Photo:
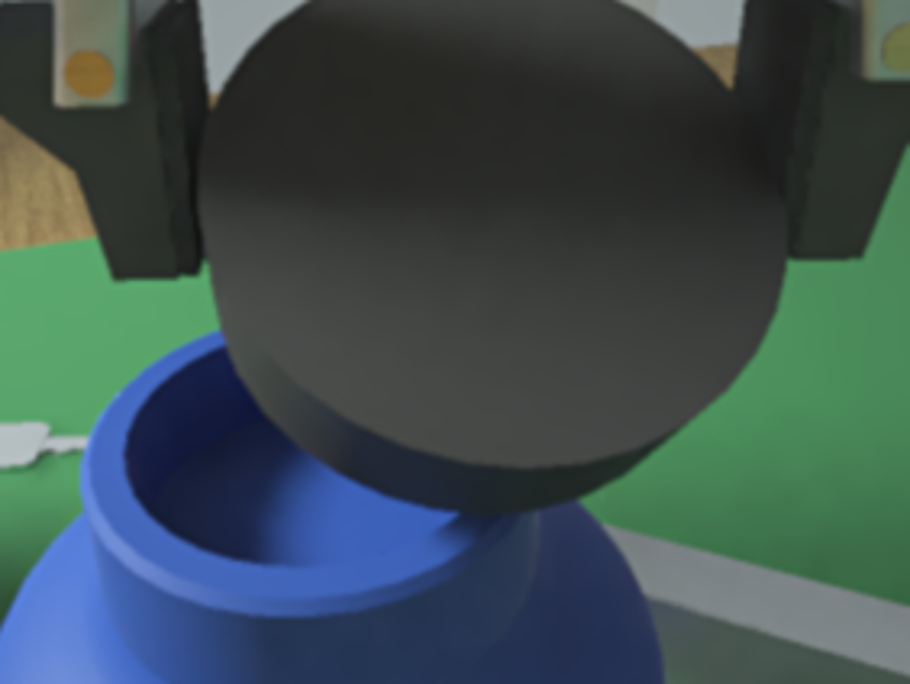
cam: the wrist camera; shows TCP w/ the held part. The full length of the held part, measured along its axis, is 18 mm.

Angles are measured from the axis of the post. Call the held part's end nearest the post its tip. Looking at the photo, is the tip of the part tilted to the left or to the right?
To the left.
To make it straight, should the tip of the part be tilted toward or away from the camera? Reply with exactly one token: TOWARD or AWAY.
TOWARD
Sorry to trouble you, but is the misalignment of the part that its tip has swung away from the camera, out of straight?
Yes
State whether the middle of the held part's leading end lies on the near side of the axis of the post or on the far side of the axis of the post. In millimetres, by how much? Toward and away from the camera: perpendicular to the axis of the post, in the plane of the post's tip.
6 mm to the far side
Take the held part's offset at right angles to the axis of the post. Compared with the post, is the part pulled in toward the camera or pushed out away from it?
Pushed out
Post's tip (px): (312, 424)
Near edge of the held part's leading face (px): (463, 514)
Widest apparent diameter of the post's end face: 444 px
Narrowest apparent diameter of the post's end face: 284 px
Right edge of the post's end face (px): (530, 420)
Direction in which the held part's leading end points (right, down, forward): [-0.07, 0.52, 0.85]
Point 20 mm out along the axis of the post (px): (302, 277)
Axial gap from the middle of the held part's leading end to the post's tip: 19 mm
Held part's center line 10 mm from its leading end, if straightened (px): (465, 177)
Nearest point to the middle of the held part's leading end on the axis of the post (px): (303, 285)
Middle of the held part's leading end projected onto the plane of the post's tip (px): (462, 392)
